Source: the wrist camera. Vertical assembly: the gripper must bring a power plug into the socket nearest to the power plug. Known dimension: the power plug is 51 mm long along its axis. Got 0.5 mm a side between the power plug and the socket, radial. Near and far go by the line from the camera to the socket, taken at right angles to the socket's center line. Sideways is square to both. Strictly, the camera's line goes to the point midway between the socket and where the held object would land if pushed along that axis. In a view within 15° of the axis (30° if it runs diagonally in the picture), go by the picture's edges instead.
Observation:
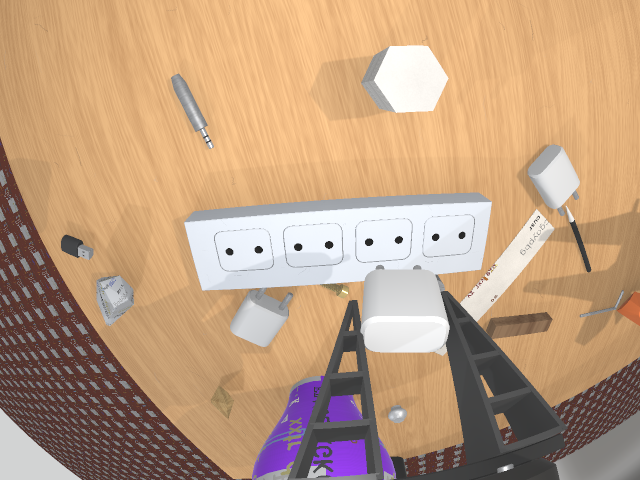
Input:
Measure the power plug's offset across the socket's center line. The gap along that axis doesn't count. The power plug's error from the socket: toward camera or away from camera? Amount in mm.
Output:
Toward camera, 4.2 mm.

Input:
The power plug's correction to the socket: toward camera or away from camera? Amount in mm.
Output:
Away from camera, 4.2 mm.

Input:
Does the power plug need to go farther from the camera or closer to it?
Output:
Farther from the camera, by 4.2 mm.

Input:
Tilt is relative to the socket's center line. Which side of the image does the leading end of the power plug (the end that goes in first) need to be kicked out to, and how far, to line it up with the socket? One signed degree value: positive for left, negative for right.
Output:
9°
